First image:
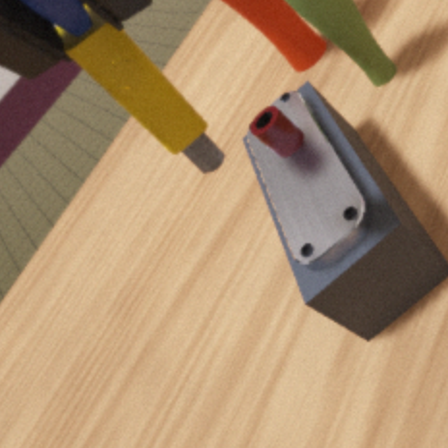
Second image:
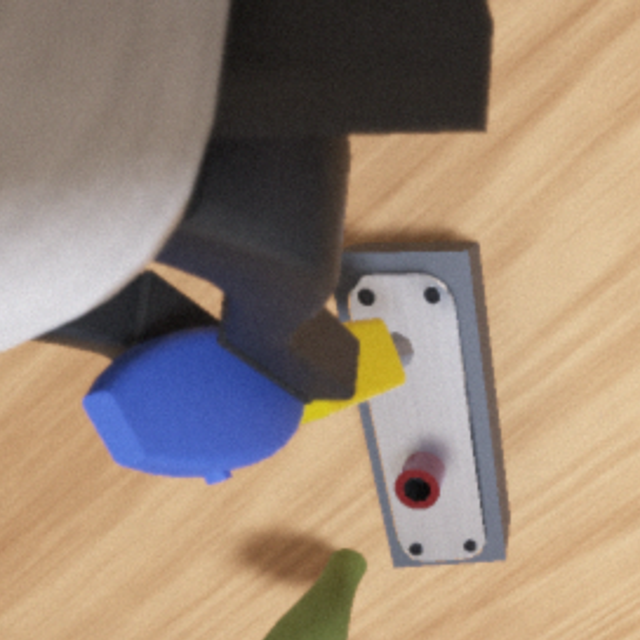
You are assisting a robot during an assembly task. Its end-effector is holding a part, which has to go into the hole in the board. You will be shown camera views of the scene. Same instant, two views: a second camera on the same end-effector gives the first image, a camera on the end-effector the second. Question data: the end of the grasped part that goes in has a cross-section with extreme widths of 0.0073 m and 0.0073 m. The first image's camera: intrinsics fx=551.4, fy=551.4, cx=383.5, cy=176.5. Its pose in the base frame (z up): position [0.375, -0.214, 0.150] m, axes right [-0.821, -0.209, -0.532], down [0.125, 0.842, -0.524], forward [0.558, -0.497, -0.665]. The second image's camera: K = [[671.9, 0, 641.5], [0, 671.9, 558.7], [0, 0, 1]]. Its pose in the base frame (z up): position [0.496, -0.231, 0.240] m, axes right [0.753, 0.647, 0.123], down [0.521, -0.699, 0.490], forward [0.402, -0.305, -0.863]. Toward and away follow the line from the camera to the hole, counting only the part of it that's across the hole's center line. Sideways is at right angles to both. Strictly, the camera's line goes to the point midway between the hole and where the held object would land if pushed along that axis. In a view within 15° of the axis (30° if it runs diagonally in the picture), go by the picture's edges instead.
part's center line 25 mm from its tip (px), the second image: [345, 364]

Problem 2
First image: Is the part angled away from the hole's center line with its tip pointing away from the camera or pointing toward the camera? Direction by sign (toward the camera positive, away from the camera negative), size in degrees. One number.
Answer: -9

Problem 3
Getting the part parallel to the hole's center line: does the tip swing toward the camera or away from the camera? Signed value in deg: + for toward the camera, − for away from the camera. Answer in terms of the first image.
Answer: 9
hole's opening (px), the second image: [417, 489]
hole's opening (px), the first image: [264, 120]
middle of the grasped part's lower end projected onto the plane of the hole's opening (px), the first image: [279, 210]
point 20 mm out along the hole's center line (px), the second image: [404, 520]
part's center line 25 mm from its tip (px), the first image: [149, 96]

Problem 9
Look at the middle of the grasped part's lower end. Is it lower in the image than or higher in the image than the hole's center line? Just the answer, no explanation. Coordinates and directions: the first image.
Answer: lower
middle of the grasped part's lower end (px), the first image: [212, 162]
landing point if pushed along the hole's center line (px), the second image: [417, 327]

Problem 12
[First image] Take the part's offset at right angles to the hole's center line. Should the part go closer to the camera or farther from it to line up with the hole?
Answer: Farther

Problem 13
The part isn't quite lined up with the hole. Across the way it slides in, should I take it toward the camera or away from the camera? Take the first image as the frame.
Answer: away

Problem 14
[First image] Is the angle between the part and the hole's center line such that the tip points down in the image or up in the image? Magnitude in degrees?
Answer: 8° down
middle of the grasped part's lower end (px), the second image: [397, 349]
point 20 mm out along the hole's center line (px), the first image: [222, 83]
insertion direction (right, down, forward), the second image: [-0.12, -0.49, 0.86]

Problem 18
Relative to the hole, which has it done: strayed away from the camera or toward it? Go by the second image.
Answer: toward
